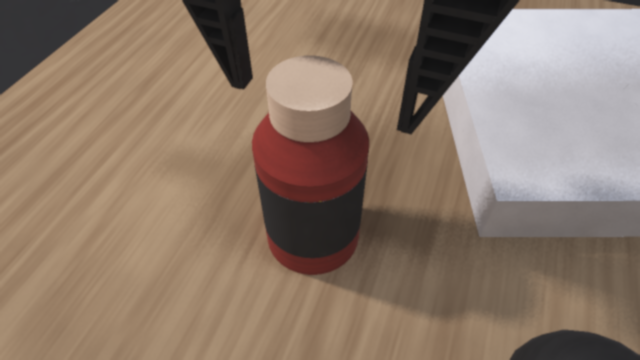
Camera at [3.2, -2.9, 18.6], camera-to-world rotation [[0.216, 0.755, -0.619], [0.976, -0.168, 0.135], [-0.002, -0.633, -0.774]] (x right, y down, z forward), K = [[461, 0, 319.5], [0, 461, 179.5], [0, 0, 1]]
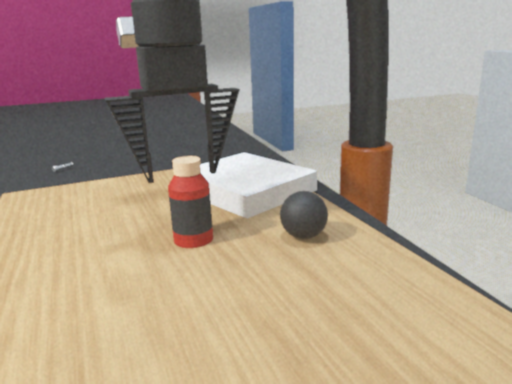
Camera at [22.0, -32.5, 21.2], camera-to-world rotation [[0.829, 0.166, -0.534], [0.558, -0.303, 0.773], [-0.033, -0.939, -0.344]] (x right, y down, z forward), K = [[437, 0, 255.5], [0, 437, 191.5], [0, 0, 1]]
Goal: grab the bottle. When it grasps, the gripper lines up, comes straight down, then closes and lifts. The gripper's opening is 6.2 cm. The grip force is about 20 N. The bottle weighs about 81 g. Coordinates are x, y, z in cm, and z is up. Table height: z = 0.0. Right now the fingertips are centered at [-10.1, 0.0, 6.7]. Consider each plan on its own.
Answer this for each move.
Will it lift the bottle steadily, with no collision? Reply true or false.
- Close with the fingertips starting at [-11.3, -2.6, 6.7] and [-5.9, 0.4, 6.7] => true
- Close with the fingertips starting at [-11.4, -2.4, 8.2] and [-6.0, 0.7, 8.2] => true
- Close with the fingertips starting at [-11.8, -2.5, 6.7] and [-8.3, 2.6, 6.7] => false
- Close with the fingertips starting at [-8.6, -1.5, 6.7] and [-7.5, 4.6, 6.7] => false
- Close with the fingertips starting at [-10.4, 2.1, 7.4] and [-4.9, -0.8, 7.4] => false
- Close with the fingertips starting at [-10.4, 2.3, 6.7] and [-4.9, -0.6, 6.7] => false
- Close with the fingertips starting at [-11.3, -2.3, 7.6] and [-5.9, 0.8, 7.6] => true
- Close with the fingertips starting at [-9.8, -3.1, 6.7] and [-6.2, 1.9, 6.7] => true
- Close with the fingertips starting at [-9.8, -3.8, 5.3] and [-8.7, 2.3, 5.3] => true
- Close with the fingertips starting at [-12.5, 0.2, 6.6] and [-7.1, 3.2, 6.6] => false
